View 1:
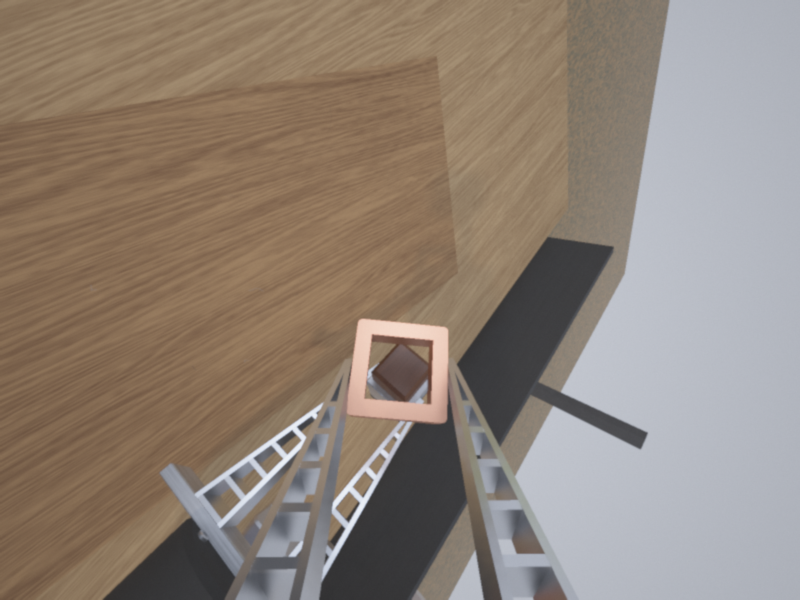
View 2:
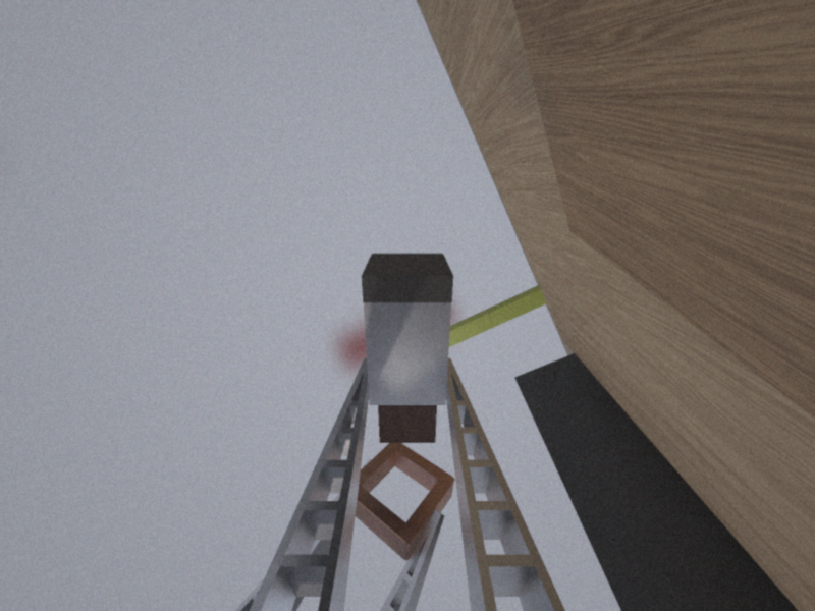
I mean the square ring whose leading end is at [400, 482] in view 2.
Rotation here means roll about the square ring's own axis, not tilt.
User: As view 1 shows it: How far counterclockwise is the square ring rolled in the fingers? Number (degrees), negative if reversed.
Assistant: -5
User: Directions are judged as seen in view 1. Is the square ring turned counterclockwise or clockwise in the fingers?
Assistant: clockwise
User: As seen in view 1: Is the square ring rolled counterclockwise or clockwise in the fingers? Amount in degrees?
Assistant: clockwise, 5°
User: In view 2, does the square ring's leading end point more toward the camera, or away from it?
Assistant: toward
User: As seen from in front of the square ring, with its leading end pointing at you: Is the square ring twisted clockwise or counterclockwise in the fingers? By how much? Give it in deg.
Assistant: counterclockwise, 5°
